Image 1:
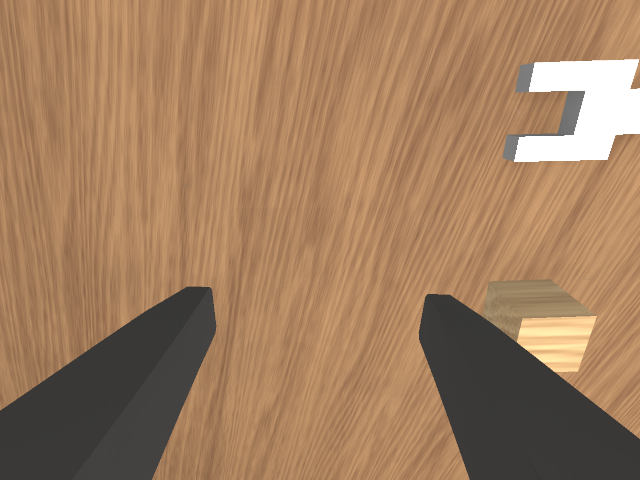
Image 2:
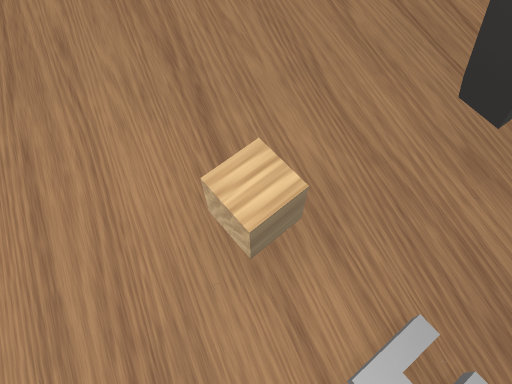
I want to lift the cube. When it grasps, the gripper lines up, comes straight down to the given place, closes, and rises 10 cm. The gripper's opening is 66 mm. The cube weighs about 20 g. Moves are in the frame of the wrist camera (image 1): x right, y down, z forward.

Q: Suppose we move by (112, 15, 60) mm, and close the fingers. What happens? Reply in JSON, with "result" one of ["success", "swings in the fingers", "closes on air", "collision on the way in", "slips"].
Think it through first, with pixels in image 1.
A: Open fingertips: (476, 313) and (607, 317)
Their height above the table: 14 mm
Way in: clear.
The fingers overlap it by 18 mm from their tips.
Width at the pads: 32 mm
Once gripped, the pads press on it head-on.
Weight: about 20 g
Center of mass: (530, 323), 4 mm horizontally from the middle of where it's gripped
The pads can hold that.
Answer: {"result": "success"}
